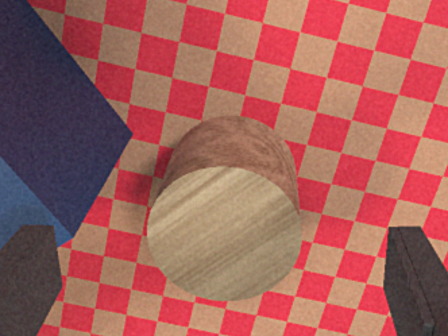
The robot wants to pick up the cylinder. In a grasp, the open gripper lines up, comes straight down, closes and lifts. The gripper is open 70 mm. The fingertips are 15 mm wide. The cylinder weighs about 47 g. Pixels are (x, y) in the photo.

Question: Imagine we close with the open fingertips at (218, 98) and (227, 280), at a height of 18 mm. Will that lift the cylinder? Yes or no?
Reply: Yes
